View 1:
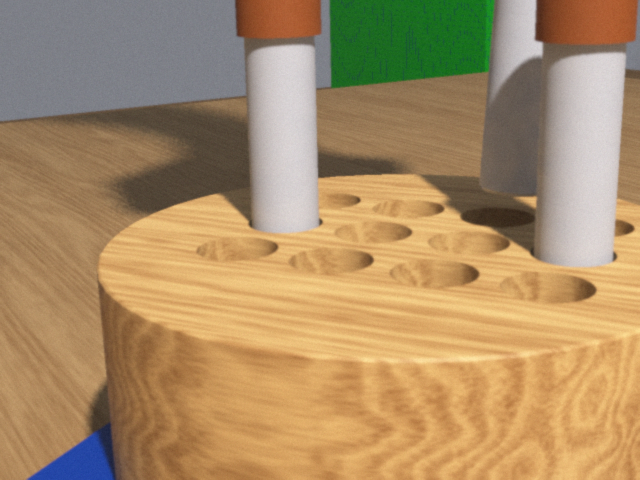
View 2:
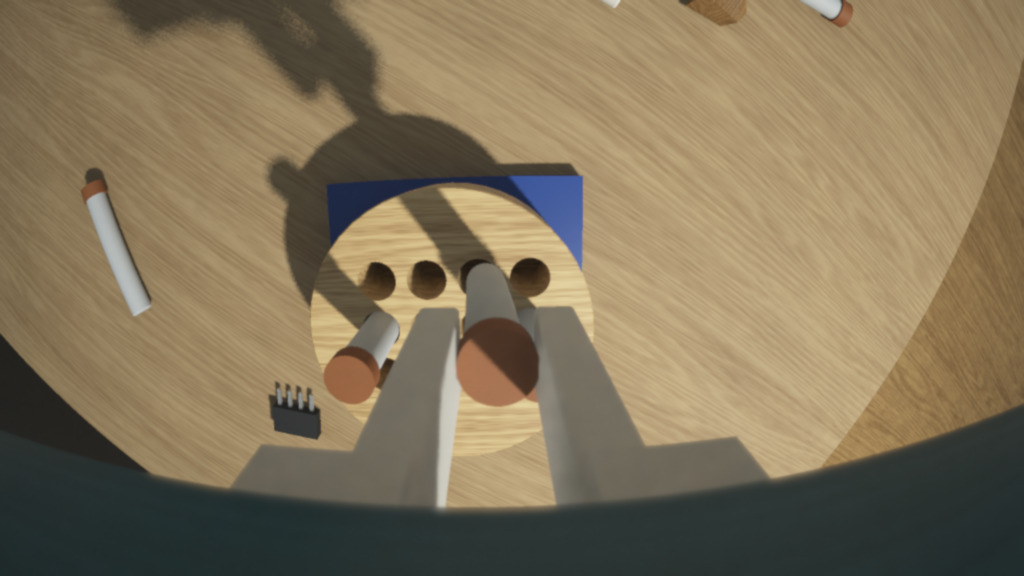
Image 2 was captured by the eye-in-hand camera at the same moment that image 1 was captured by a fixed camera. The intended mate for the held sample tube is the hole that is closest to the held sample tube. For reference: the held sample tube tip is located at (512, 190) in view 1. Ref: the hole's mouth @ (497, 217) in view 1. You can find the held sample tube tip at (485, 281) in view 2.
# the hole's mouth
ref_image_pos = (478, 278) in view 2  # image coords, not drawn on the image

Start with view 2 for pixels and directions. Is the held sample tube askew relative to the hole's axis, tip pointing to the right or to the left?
left
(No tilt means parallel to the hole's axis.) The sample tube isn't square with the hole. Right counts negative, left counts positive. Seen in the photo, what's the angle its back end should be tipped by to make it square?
3°
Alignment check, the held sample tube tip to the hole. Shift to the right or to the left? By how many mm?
3.6 mm left
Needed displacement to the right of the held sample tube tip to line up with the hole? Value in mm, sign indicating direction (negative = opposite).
-3.6
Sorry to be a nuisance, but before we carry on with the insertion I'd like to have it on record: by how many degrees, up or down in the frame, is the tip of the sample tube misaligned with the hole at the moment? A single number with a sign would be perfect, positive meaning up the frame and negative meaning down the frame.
-2°
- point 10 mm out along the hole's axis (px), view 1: (498, 178)
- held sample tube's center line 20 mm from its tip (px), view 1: (520, 109)
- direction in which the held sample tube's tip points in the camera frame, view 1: [-0.04, 0.96, 0.27]
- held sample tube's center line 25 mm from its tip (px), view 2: (487, 295)
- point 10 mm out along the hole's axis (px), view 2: (477, 284)
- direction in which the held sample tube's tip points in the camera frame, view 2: [-0.10, -0.22, 0.97]
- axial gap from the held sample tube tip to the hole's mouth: 7.2 mm
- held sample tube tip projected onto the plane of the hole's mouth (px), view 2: (486, 277)
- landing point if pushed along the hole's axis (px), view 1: (512, 218)
